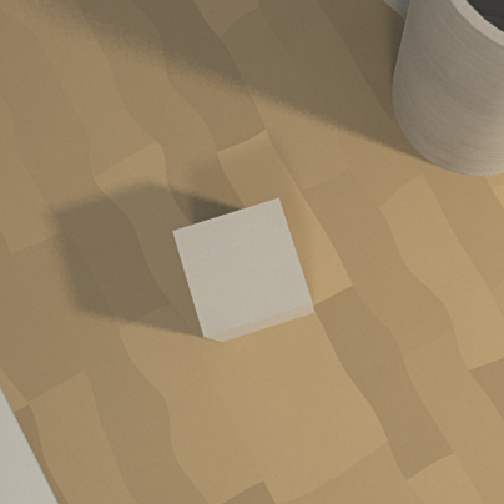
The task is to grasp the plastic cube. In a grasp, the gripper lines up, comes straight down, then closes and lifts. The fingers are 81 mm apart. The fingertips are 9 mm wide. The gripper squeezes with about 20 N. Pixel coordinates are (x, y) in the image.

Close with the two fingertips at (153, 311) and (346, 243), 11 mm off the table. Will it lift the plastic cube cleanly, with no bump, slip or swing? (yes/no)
yes
